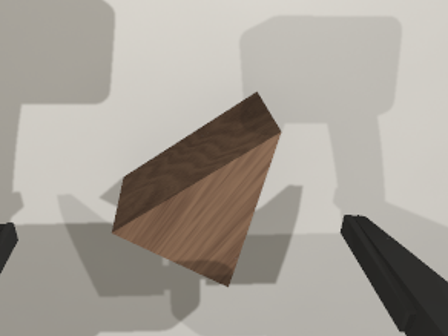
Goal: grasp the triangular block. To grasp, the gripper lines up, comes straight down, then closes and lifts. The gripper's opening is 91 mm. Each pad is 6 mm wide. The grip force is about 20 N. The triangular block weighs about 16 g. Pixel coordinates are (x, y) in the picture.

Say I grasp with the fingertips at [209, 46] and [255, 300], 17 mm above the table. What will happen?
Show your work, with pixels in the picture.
Way in: clear.
The fingers overlap it by 11 mm from their tips.
Width at the pads: 27 mm
Once gripped, the pads press on it about 20° from head-on.
Weight: about 16 g
Center of mass: [200, 192], 10 mm horizontally from the middle of where it's gripped
The pads can hold that.
Answer: It's held firmly, and lifts cleanly.
